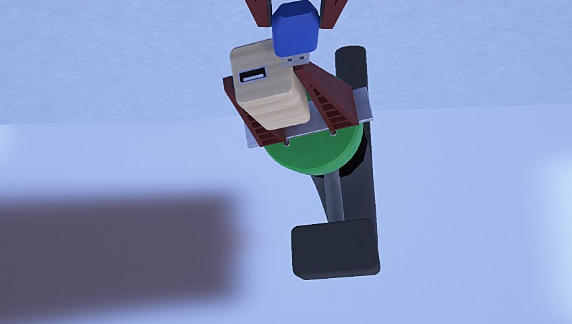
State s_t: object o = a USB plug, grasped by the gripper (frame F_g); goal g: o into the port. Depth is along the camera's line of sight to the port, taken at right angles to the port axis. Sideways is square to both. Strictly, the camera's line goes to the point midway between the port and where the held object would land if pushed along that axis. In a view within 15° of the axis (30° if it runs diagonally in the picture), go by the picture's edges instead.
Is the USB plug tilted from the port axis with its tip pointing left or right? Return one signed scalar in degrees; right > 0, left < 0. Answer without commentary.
-13
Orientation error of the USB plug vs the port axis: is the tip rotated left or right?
left
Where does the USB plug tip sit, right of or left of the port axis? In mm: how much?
19.3 mm right
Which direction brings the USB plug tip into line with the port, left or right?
left
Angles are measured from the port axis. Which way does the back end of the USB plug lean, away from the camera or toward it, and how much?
Away from the camera, 3 degrees.
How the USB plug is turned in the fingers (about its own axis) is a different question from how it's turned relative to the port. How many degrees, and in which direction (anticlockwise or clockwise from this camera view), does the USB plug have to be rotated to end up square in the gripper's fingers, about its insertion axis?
14°, clockwise
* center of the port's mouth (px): (252, 75)
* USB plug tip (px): (294, 61)
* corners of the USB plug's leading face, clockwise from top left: (280, 59), (306, 54), (309, 63), (282, 68)
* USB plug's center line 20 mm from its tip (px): (295, 34)
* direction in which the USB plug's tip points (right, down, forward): [0.02, 0.29, 0.96]
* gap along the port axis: 2.9 mm
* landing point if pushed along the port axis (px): (295, 64)
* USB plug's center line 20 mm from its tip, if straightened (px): (286, 41)
